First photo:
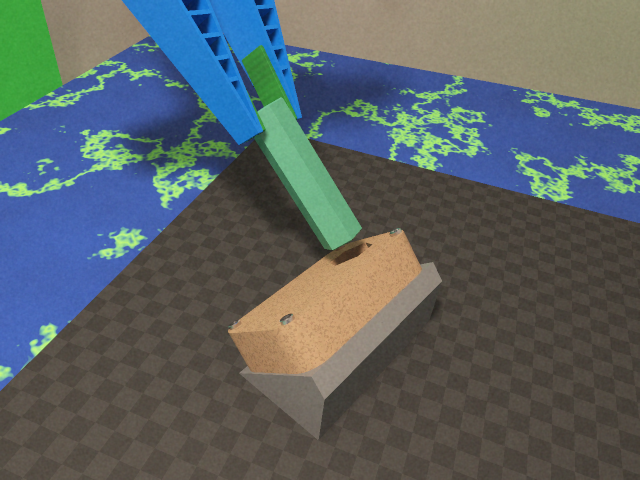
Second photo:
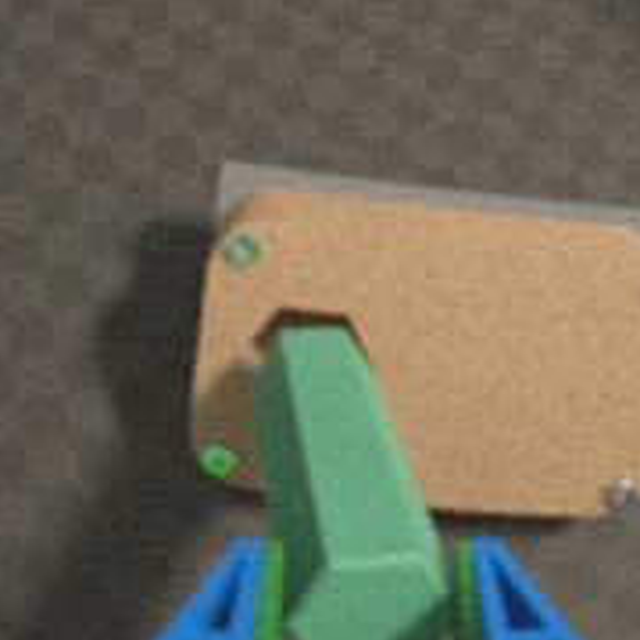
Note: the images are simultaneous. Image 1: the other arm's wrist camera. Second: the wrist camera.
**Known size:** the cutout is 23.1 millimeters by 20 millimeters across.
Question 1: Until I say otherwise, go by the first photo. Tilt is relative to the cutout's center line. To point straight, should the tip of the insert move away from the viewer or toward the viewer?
toward
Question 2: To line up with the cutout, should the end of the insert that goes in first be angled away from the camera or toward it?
toward
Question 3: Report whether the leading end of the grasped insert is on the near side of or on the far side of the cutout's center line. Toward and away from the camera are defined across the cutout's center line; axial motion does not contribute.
near side
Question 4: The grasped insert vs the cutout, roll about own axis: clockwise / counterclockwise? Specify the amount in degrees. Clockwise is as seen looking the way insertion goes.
counterclockwise, 8°
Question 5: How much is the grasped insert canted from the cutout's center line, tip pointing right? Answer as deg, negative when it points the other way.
+4
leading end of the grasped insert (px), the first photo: (343, 239)
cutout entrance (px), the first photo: (350, 253)
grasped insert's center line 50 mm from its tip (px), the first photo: (285, 145)
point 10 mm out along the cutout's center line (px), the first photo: (341, 235)
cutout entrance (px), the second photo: (306, 363)
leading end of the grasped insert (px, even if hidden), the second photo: (312, 376)
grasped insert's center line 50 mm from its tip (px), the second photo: (353, 539)
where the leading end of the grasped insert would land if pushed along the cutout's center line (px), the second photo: (312, 358)
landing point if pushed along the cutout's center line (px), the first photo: (351, 254)
